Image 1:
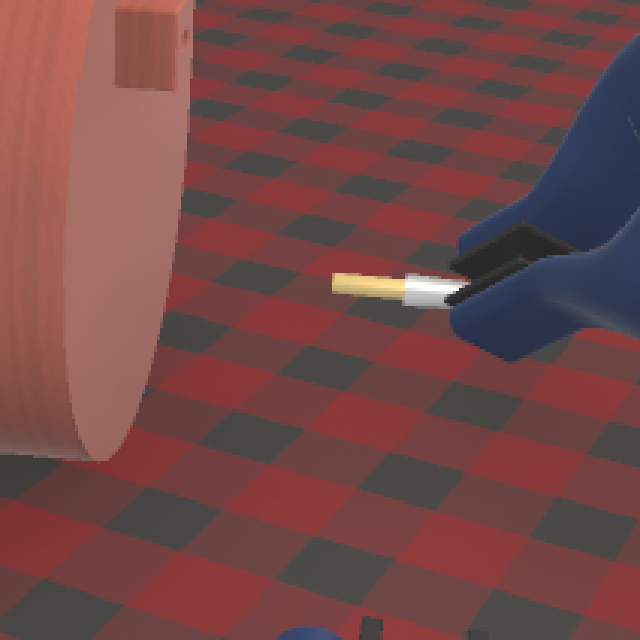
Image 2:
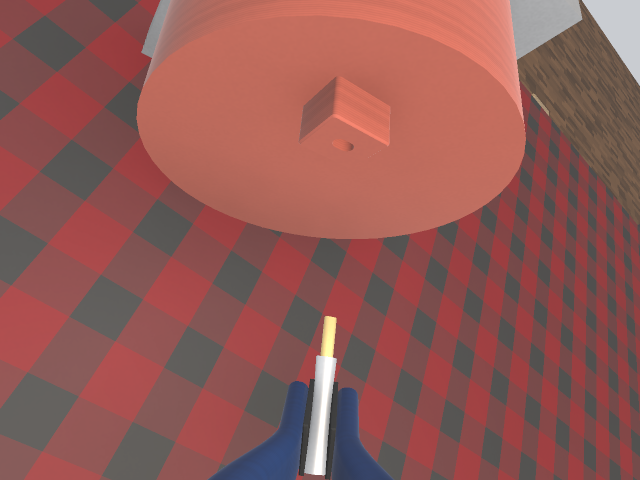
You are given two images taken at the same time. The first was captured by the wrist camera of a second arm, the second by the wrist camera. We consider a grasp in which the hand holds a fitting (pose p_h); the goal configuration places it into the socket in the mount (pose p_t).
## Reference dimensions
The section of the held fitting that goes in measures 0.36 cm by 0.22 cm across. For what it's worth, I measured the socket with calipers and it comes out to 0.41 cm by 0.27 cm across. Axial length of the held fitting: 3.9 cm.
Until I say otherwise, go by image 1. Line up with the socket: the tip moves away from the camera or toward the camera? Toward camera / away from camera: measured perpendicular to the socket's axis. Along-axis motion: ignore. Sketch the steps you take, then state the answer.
Image 1: tip at [333, 282], socket at [185, 39]
Image 2: tip at [330, 317], socket at [343, 145]
Let g be the gap along the axis, d the offset away from image 1's camera, and s the offset downward in image 1
s ≈ 32.1 mm
In image 1 it looks 25.6 mm out along the axis: 0.99 g + 0.17 d - 0.01 s = 25.6
In image 2 it looks 0.5 mm across the axis (right is positive): 0.55 d - 0.83 s = 0.5
Solving: g = 17.7 mm, d = 49.4 mm
Answer: toward
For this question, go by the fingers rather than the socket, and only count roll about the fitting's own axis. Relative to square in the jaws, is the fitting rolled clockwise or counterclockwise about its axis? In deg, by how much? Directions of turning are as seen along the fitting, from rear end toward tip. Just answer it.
20° clockwise
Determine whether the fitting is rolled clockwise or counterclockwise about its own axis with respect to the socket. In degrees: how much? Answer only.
16° counterclockwise
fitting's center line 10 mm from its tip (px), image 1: [397, 289]
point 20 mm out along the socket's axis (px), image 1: [338, 51]
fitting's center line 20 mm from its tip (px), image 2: [323, 391]
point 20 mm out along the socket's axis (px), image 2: [334, 254]
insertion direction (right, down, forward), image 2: [0.10, -0.92, 0.38]
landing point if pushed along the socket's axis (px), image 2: [335, 258]
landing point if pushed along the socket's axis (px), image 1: [218, 272]
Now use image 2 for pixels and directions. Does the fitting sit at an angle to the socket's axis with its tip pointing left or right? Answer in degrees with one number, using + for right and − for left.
1
